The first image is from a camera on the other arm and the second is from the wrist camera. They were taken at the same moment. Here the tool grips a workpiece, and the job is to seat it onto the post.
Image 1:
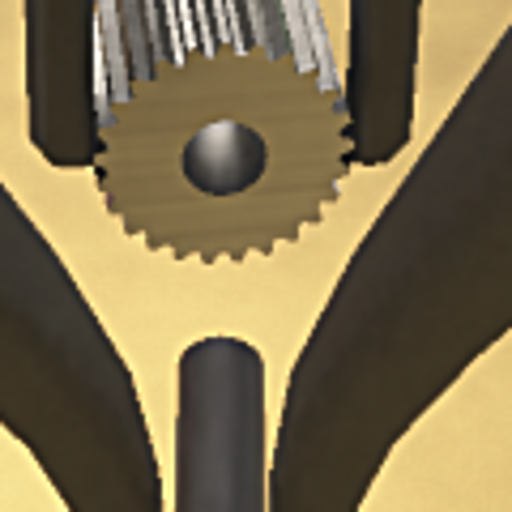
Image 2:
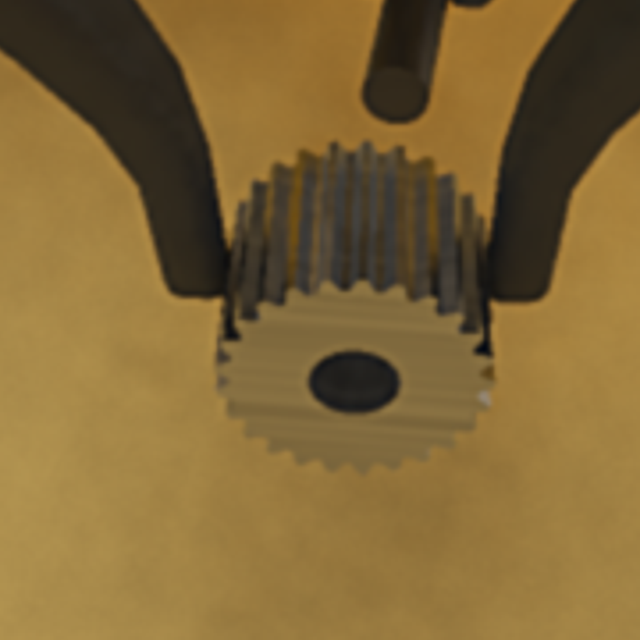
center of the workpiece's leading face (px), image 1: (224, 159)
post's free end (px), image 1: (220, 369)
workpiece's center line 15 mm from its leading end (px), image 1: (203, 52)
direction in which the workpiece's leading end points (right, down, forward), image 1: [0.13, 0.78, -0.61]
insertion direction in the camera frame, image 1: [0.01, 0.79, -0.61]
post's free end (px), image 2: (395, 96)
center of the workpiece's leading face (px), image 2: (358, 242)
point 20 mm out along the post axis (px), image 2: (365, 236)
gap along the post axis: 23 mm
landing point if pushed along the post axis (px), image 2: (393, 81)
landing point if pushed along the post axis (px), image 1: (224, 352)
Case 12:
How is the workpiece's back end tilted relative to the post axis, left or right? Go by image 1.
left
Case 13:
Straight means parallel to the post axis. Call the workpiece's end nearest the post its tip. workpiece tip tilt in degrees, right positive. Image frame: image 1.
7
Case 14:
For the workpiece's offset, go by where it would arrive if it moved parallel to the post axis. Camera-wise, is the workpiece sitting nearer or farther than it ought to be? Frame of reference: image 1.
nearer
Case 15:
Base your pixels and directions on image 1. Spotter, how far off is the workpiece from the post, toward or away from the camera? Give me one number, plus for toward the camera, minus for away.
+2 mm
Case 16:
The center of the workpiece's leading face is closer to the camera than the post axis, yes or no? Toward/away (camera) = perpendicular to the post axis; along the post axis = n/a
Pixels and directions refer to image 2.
yes
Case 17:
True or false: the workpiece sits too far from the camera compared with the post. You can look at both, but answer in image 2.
False
